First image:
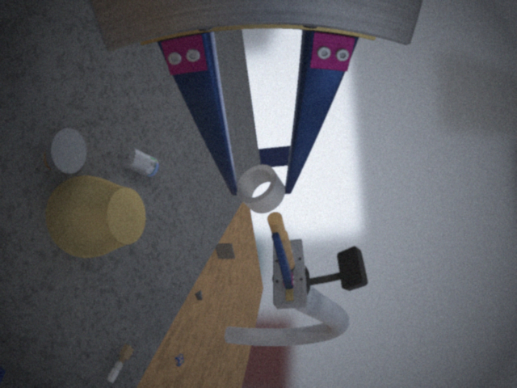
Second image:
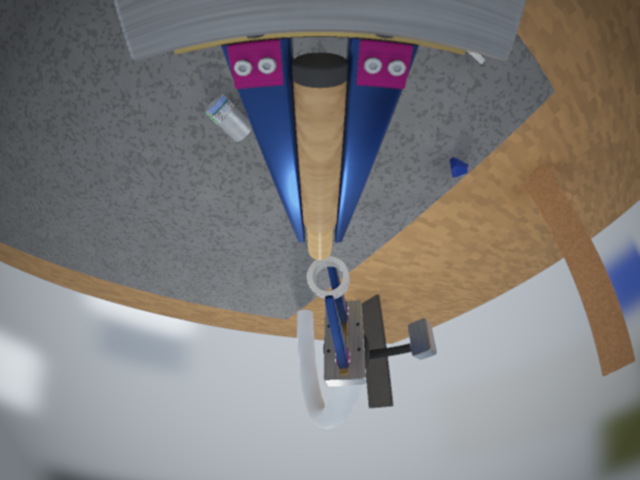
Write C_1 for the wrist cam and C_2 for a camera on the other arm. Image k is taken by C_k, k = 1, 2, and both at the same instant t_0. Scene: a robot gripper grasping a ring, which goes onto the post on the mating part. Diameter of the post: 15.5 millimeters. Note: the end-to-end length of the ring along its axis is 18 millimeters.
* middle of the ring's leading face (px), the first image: [265, 195]
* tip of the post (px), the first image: [274, 218]
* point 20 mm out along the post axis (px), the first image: [270, 205]
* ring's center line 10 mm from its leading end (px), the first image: [260, 188]
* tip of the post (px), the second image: [320, 249]
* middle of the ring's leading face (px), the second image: [327, 276]
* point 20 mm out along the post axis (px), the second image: [320, 263]
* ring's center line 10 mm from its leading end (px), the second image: [328, 278]
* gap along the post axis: 42 mm
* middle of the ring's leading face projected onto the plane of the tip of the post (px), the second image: [329, 249]
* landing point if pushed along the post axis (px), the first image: [274, 223]

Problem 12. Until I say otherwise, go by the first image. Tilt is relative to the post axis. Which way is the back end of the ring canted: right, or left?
It's canted left.

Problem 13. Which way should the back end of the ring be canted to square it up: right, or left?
It should be canted right.

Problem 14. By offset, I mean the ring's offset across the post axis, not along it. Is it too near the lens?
Yes

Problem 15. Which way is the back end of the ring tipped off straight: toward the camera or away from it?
The back end is tipped toward the camera.

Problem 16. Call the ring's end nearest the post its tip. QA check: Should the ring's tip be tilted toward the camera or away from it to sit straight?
The tip should be tilted 5° toward the camera.

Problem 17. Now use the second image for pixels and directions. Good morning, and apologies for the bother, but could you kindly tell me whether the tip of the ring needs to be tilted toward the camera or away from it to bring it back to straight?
Away

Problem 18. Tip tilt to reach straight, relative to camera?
14° away from the camera.
